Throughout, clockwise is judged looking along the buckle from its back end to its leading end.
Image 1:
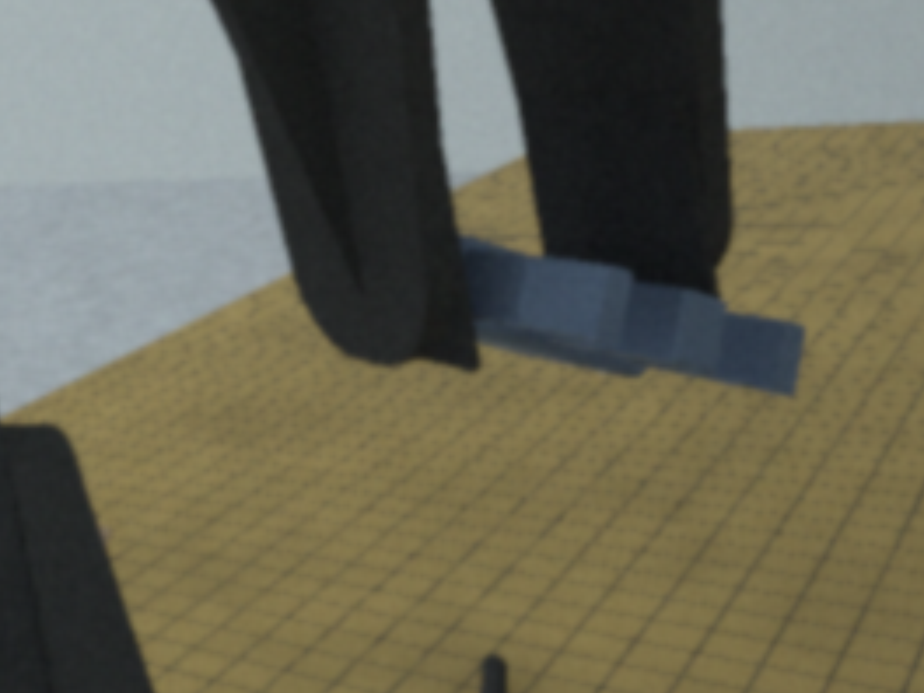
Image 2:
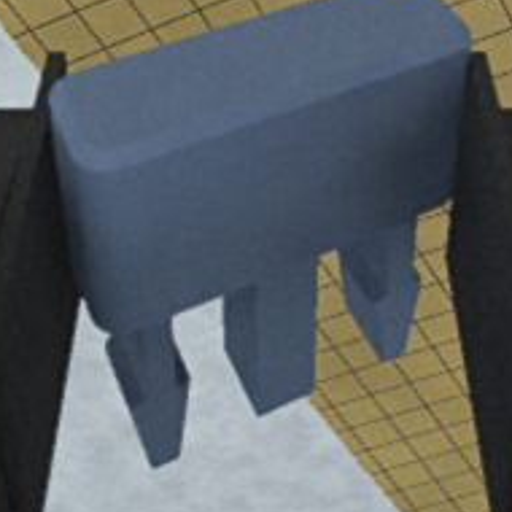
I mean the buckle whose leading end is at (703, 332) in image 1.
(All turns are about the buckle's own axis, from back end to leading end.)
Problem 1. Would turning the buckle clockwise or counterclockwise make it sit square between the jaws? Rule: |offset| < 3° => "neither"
clockwise
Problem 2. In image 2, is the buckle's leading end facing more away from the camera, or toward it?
away
